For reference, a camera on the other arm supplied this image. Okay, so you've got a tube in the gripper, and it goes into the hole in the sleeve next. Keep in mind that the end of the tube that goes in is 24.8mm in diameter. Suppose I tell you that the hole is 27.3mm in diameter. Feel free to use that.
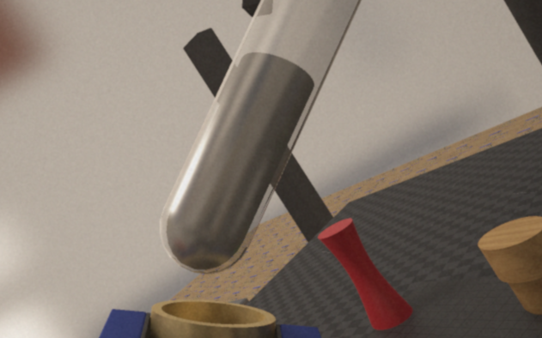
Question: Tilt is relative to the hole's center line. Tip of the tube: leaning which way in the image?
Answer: Left
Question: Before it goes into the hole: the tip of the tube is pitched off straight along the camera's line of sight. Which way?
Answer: Toward the lens
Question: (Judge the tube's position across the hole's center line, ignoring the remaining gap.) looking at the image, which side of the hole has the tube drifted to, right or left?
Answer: left
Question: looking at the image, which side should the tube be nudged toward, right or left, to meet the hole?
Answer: right
